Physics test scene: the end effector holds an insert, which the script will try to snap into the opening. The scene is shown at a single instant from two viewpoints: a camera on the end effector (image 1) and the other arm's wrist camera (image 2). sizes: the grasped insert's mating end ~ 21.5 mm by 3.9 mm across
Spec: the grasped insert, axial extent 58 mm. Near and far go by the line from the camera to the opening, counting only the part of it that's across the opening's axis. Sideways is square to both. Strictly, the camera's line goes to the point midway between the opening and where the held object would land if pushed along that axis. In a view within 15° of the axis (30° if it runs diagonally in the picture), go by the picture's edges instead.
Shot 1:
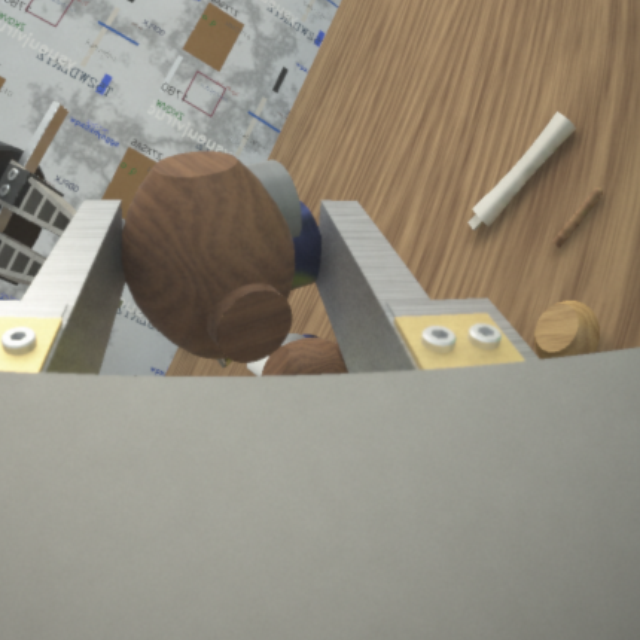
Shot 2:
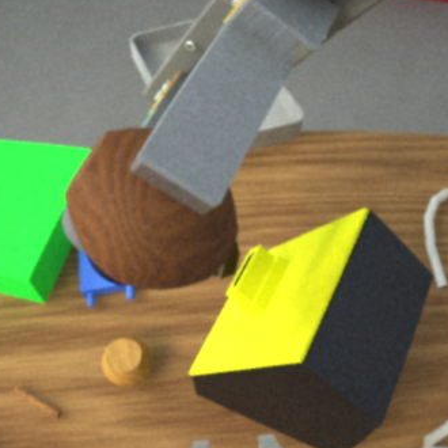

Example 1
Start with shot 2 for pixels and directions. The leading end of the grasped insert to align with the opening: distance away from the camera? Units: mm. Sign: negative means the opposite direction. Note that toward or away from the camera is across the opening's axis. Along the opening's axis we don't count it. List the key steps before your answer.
Shot 2: tip at (236, 264), opening at (243, 269)
Shot 1: tip at (219, 359), opening at (422, 474)
Let g be the gap along the axis, d the offset away from shot 2's camera, and s the offset downward in shot 2
s ≈ 0.1 mm
In shot 2 it looks 2.8 mm out along the axis: 0.96 g + 0.3 d = 2.8
In shot 1 it looks -64.7 mm across the axis (right is positive): 0.98 d - 0.19 s = -64.7
Solving: g = 23.5 mm, d = -66.0 mm
Final answer: 66.0
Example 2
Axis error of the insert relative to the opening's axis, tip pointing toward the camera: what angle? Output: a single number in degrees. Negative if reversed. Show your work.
If it were straight, the insert would be seen about 74° from end-on
It's seen about 65° from end-on
Its tail end leans 74 - 65 = 9° toward the camera, so its tip points away from the camera
Final answer: -9
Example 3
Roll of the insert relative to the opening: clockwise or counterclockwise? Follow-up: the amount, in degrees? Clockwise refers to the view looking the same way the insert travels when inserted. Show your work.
Across its tip, its midline runs from (234, 274) to (238, 254)
Matched to the opening, that would run from (231, 275) to (241, 253)
So it's rolled about 16° counterclockwise
Final answer: Counterclockwise, 16°
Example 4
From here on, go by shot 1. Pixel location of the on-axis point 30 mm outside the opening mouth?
(453, 404)
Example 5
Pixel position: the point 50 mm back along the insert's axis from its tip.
(198, 193)
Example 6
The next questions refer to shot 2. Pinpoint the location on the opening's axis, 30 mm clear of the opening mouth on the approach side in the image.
(192, 230)
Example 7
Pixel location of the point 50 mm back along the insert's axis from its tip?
(107, 176)
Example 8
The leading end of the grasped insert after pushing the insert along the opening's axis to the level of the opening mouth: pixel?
(288, 305)
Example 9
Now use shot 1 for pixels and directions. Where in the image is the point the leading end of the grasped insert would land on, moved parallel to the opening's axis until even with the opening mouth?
(217, 414)
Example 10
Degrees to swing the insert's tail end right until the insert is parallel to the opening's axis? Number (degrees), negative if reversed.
8
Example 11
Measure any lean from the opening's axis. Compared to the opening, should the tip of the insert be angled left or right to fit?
Left.
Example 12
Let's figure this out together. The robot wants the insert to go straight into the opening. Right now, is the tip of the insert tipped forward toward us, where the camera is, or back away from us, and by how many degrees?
Forward toward us, 3 degrees.
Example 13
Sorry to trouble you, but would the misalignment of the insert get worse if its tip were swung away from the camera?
No
